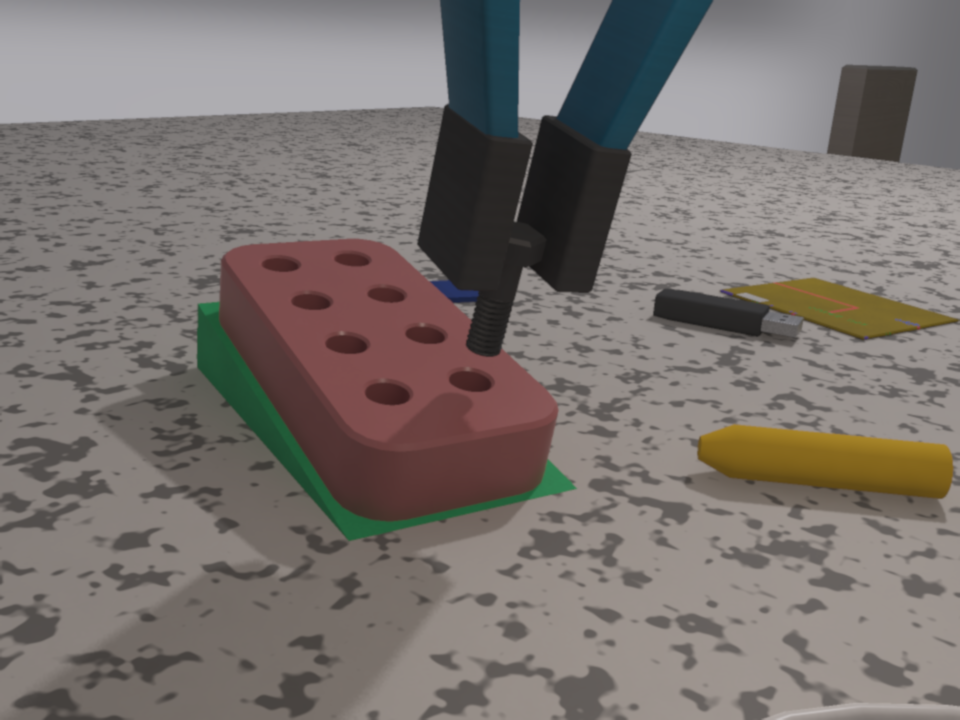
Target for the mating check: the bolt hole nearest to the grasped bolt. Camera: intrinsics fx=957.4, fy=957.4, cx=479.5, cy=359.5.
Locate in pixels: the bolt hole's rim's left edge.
(449, 375)

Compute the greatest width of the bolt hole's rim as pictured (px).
43 px

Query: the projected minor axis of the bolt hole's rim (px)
21 px

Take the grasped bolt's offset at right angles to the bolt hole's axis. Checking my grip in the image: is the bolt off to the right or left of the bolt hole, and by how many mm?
Right, 1 mm

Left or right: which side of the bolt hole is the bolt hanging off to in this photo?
right

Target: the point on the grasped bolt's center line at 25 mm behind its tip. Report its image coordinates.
(510, 240)

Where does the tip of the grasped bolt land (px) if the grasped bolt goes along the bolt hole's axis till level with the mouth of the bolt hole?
(476, 382)

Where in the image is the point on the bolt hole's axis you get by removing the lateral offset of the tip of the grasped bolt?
(476, 345)

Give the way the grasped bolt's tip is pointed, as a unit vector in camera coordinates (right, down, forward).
[-0.22, 0.87, 0.44]

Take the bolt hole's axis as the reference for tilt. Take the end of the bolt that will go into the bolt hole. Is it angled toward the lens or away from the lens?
Toward the lens

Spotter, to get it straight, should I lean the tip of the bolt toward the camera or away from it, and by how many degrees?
Away from the camera, 1.8°

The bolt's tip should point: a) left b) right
b

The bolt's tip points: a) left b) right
a

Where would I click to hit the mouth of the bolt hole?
(470, 379)

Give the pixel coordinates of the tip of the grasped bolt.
(482, 348)

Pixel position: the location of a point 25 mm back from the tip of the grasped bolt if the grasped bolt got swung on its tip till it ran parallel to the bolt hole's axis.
(502, 239)

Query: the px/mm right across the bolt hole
4.6
